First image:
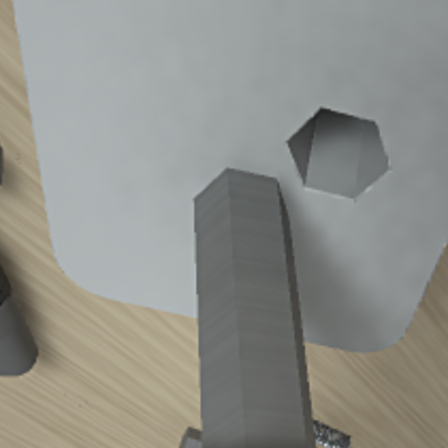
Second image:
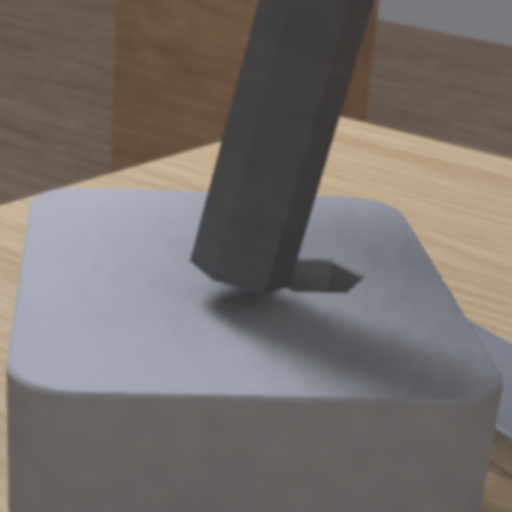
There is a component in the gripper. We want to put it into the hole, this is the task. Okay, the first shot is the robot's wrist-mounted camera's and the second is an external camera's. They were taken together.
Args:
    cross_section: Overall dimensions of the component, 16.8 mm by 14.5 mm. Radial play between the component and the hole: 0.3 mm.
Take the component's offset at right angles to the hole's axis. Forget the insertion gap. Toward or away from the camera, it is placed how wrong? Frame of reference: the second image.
Too much toward the camera

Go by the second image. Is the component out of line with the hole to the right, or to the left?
left

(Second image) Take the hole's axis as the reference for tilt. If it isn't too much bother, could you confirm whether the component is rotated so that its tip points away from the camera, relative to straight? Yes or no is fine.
No

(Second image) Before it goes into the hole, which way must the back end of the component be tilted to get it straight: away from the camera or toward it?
The back end must be tilted 5° toward the camera.

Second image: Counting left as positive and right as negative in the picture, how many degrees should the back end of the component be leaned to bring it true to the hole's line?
11°
